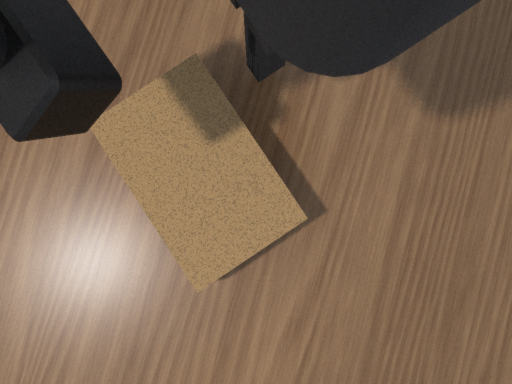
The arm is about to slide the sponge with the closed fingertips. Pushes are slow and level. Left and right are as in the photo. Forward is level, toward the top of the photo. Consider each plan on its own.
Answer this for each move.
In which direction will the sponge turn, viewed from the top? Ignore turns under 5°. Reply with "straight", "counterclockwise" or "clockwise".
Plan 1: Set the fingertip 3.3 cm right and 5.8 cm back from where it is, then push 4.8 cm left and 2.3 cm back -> clockwise
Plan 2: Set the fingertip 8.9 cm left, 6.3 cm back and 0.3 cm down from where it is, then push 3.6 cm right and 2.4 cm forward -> clockwise
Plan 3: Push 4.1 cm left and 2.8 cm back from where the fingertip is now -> counterclockwise
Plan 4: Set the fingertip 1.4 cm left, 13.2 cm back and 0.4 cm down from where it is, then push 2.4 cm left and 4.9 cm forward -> clockwise
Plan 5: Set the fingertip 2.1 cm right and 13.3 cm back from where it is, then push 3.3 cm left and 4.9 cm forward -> straight
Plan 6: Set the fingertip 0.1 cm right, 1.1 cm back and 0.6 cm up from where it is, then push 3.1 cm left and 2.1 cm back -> counterclockwise
